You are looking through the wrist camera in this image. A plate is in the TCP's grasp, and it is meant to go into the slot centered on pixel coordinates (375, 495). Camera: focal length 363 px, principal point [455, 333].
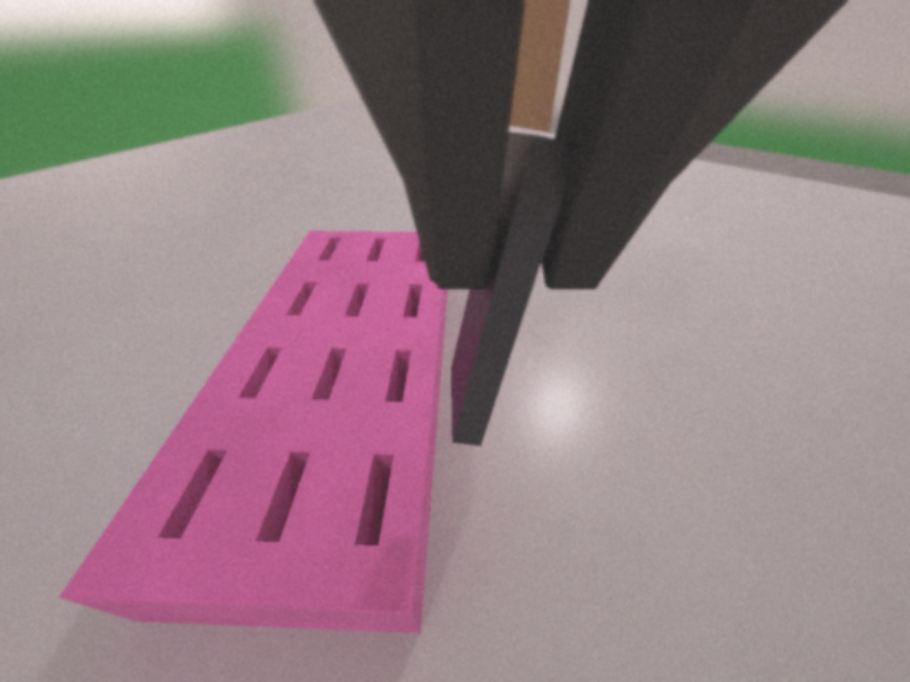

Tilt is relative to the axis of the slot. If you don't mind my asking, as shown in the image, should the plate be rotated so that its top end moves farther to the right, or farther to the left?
Its top end should move 14° farther to the left.
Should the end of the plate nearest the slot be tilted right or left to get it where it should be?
right
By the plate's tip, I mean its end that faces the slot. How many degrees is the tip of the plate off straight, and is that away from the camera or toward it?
11°, toward the camera
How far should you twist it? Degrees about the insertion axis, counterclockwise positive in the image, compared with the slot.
-2
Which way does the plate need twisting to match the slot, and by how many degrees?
Clockwise, 2°
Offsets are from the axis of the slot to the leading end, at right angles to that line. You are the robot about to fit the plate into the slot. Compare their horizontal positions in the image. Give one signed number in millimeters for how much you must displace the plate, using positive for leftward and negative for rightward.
+23.3 mm
